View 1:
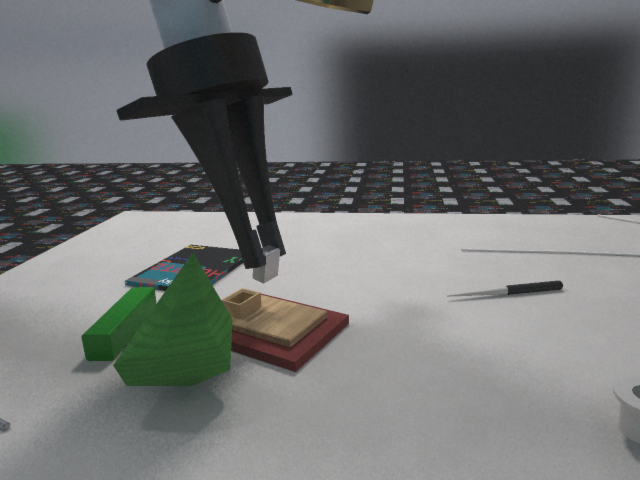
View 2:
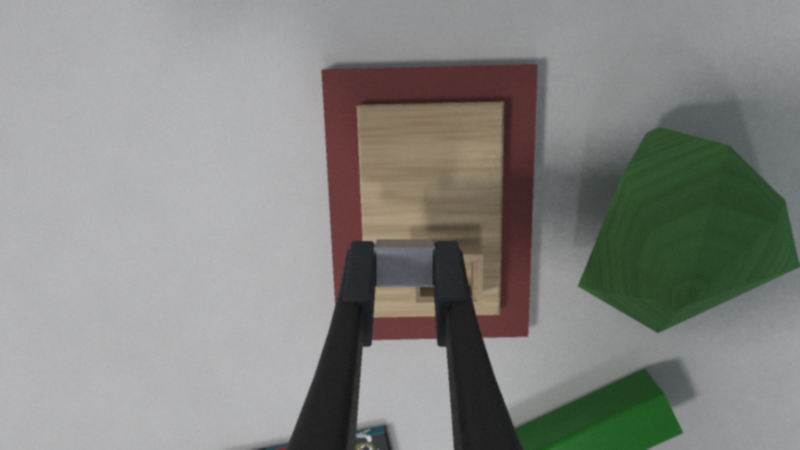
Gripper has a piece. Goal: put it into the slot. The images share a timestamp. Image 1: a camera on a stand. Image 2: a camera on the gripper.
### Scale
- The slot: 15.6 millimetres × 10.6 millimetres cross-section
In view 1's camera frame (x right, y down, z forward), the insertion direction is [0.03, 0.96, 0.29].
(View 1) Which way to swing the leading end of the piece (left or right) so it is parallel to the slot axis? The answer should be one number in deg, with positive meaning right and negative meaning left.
8
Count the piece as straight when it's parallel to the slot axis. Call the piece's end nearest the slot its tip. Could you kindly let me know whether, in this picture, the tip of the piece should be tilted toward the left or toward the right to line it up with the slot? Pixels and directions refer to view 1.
The tip should be tilted toward the right.
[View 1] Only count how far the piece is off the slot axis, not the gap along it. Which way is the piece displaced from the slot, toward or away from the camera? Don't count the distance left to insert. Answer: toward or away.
away
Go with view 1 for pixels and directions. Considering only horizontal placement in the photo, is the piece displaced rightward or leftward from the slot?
It's displaced rightward.
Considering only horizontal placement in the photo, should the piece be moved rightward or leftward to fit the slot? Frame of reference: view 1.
It should be moved leftward.
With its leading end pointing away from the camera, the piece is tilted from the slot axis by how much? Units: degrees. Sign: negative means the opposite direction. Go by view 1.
7
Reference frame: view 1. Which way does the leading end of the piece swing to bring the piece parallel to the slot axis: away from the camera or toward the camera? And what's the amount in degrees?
Toward, 7°
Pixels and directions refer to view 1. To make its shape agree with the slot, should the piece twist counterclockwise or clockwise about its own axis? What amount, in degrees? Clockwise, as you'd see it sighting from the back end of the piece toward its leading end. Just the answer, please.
Counterclockwise, 1°
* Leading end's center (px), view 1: (265, 277)
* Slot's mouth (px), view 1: (240, 296)
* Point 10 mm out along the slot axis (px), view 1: (239, 282)
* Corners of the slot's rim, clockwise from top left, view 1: (226, 299), (242, 290), (254, 293), (239, 302)
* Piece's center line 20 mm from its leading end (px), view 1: (267, 250)
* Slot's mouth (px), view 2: (446, 281)
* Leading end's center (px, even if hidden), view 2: (404, 256)
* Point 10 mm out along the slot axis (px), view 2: (449, 293)
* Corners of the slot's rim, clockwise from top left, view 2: (419, 264), (473, 263), (473, 297), (420, 298)
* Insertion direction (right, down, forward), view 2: [0.00, -0.27, 0.96]
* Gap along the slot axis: 10.4 mm
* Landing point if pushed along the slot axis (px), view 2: (404, 244)
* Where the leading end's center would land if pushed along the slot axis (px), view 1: (266, 292)
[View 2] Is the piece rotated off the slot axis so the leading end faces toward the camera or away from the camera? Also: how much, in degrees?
Away, 10°
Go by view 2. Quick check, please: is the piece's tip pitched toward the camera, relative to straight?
No
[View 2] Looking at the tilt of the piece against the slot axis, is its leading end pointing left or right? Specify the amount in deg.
Left, 2°
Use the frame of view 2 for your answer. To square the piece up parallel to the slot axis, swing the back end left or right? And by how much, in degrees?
Left, 2°
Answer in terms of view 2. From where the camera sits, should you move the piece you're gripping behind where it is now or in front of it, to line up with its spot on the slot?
Behind
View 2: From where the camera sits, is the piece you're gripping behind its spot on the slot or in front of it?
In front
